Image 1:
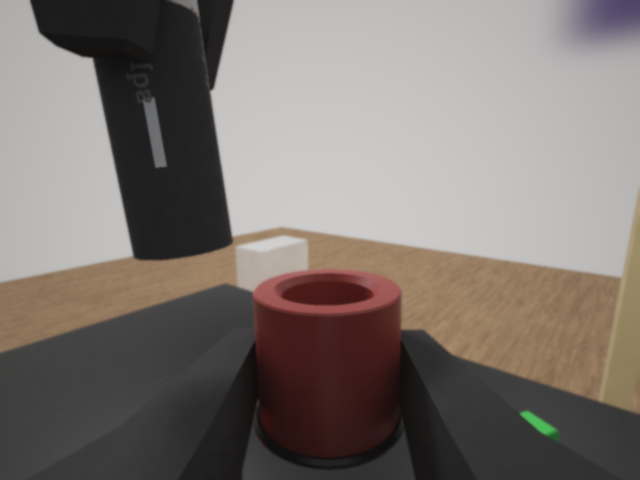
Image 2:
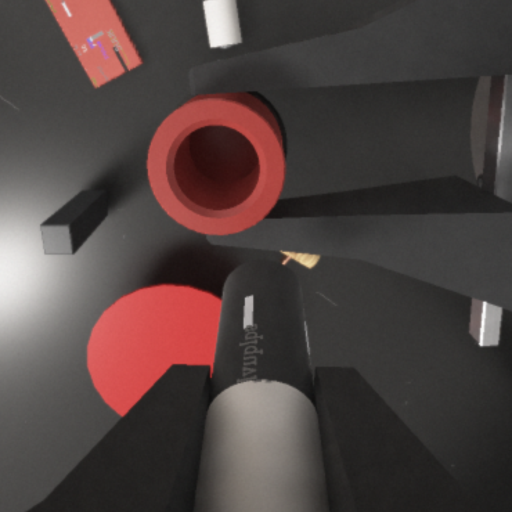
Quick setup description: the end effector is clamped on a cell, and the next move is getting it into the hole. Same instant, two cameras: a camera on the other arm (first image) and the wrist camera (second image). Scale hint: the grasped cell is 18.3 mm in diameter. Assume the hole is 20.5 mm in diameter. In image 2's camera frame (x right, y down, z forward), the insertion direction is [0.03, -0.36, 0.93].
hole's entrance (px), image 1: (327, 287)
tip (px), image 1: (185, 250)
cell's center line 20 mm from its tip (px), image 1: (166, 144)
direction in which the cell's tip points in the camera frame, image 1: [0.10, 0.98, 0.20]
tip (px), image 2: (262, 293)
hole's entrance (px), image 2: (216, 170)
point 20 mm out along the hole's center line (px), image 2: (207, 193)
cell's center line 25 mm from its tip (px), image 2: (262, 362)
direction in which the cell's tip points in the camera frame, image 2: [0.02, -0.44, 0.90]
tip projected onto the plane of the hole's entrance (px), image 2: (262, 274)
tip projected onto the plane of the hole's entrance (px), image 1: (190, 302)
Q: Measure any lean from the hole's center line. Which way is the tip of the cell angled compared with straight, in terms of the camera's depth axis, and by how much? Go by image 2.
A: Toward the camera, 5°
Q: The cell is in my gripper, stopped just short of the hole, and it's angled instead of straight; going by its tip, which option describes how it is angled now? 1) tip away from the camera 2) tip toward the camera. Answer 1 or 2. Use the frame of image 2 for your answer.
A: 2
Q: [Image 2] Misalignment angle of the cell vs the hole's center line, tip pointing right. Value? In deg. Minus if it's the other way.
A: -1
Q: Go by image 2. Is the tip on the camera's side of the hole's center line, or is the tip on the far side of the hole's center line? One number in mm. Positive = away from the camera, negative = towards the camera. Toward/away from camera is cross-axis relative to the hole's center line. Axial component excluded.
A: +24.7
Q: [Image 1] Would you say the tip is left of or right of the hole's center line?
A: left
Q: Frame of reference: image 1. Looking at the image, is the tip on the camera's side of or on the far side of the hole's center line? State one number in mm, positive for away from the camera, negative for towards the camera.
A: -3.9
